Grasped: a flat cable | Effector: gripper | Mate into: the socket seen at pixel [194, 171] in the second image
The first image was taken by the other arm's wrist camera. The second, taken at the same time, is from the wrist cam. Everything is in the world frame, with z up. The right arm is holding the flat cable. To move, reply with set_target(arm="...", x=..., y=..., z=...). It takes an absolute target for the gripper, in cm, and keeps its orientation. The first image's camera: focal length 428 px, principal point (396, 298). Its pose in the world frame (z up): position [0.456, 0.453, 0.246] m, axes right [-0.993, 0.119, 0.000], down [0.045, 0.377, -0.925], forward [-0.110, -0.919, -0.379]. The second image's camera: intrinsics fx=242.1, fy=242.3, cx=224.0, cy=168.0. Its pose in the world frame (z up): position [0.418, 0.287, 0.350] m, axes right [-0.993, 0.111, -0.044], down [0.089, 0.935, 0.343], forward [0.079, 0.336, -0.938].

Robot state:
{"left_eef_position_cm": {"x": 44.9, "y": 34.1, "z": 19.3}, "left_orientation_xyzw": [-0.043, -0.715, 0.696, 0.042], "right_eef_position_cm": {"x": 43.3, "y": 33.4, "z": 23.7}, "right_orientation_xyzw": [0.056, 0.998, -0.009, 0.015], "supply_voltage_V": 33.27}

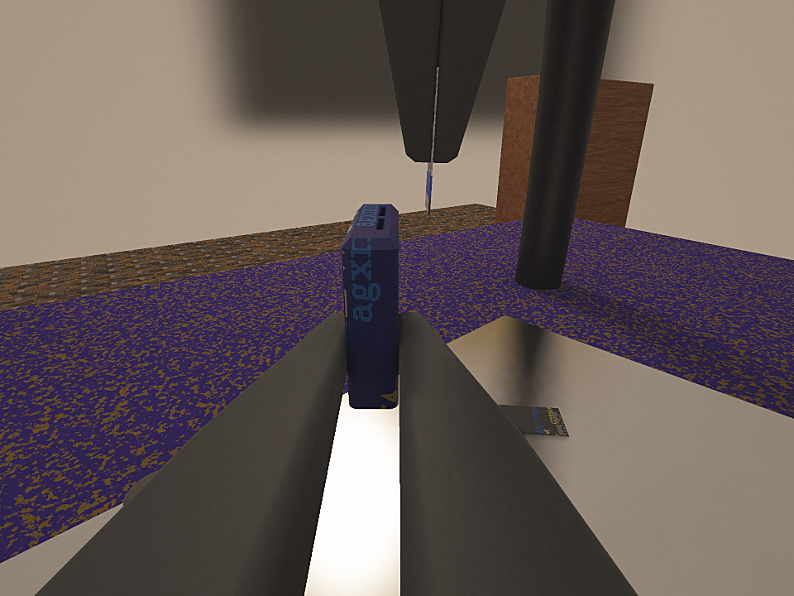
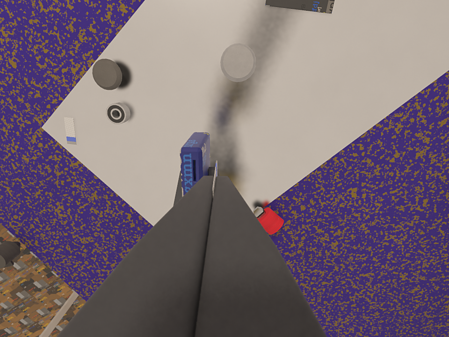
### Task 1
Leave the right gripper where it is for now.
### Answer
set_target(arm="right", x=43.3, y=33.4, z=23.7)
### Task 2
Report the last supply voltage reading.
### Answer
33.27 V
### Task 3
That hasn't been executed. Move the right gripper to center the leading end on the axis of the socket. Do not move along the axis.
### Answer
set_target(arm="right", x=44.6, y=33.3, z=23.7)
